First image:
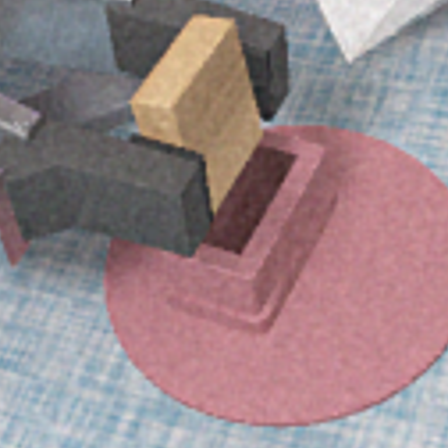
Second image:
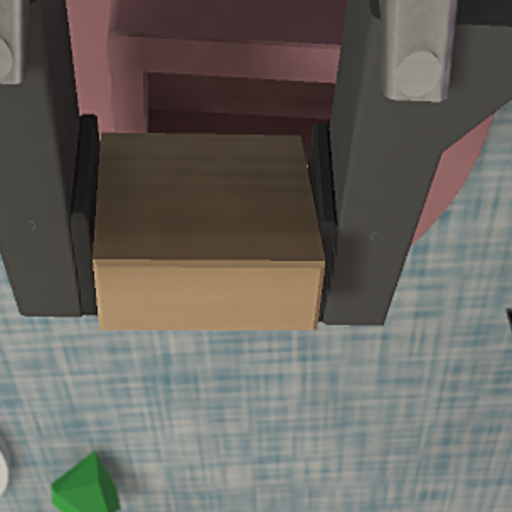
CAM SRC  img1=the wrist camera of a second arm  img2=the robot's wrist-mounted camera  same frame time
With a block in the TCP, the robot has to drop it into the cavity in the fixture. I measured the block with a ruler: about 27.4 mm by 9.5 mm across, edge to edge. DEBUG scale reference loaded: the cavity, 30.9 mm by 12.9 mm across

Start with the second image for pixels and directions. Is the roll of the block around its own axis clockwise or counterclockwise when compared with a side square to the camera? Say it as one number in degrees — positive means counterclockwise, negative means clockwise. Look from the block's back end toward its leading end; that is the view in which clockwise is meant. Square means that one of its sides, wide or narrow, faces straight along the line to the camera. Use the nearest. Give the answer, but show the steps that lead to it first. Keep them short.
Across its leading end, its midline runs from (108, 165) to (293, 168)
Square to the camera, that would run from (108, 171) to (293, 161)
So it's rolled about 4° clockwise
So: -4
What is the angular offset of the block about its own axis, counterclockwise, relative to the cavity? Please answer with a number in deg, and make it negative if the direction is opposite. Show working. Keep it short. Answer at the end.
Across its leading end, its midline runs from (108, 165) to (293, 168)
Matched to the cavity, that would run from (108, 163) to (293, 169)
So it's rolled about 1° counterclockwise
So: +1
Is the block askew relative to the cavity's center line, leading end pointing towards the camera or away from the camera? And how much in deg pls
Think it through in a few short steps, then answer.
Leading end at (201, 166)
30 mm back along its center line: (209, 289)
If it were straight, that would be at (199, 315)
The difference has a component of 24.4 px towards the camera
At about 6.5 px/mm, that's 24.4 / 6.5 = 3.8 mm
Its back end leans asin(3.8 / 30) = 7° that way, so its leading end points away from the camera
So: 7° away
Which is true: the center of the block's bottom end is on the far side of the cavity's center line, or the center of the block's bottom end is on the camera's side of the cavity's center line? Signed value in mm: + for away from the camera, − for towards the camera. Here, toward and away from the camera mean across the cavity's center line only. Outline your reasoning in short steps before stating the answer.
The second image: leading end at (201, 166), cavity at (247, 121)
The first image: leading end at (218, 175), cavity at (244, 196)
Let g be the gap along the axis, d the offset away from the second image's camera, and s the offset to the right in the second image
s ≈ -6.7 mm
In the second image it looks 5.4 mm out along the axis: 0.52 g + 0.85 d + 0.03 s = 5.4
In the first image it looks 5.3 mm out along the axis: 0.66 g - 0.37 d + 0.65 s = 5.3
Solving: g = 13.6 mm, d = -1.8 mm
So: -1.8
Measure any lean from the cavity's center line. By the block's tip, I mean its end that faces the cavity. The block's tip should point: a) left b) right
b
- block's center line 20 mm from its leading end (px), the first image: (196, 104)
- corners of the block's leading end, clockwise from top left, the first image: (227, 131), (260, 137), (207, 222), (173, 215)
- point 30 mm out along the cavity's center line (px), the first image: (229, 100)
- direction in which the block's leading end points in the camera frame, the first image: [0.18, 0.79, 0.59]
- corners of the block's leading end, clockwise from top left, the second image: (105, 134), (295, 138), (290, 196), (110, 194)
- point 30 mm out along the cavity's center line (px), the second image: (250, 255)
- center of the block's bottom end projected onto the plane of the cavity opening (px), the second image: (202, 109)
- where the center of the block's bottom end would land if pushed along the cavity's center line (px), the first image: (225, 216)
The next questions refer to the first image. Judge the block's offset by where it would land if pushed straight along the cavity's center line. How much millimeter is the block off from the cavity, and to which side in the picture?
5.0 mm to the left
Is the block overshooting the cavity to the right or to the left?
left
